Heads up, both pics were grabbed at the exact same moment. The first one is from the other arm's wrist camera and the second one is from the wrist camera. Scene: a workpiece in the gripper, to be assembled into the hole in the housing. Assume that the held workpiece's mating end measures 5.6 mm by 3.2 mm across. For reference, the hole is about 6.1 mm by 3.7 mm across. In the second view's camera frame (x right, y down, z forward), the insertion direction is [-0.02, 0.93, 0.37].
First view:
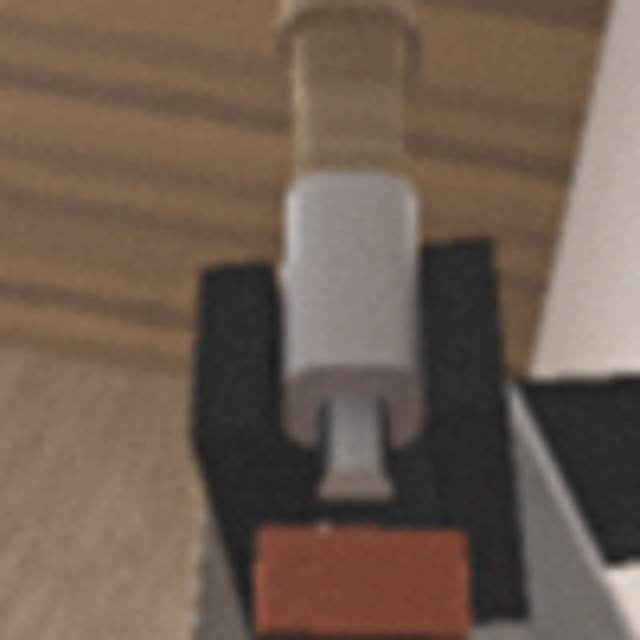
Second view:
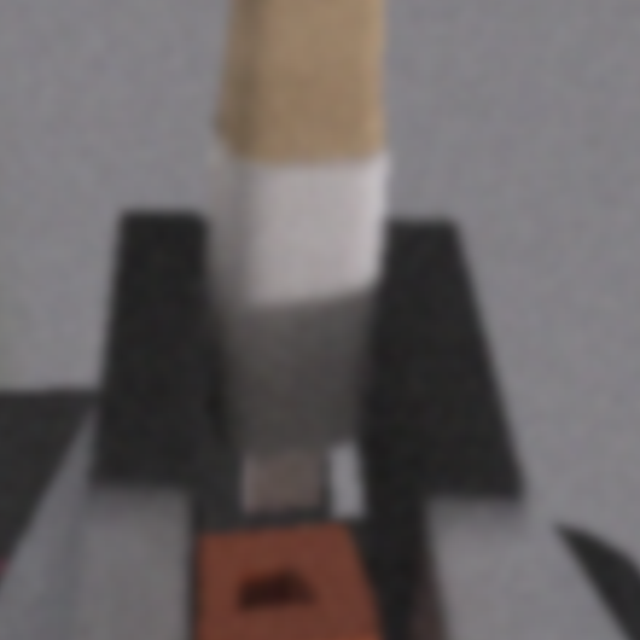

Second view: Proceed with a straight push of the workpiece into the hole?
Yes. It's lined up and straight, so push it straight in.
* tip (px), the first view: (355, 483)
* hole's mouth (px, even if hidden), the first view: (357, 579)
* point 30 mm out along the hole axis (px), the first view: (351, 280)
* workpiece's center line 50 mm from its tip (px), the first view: (347, 66)
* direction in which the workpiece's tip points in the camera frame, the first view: [-0.02, 0.74, -0.68]
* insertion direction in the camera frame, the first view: [-0.02, 0.74, -0.68]
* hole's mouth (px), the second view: (272, 587)
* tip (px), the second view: (277, 493)
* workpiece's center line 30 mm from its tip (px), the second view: (299, 119)
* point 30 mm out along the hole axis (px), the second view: (292, 236)
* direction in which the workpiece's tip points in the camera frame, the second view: [-0.02, 0.93, 0.37]
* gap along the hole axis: 8.8 mm
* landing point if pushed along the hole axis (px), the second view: (272, 588)
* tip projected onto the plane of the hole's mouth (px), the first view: (357, 580)
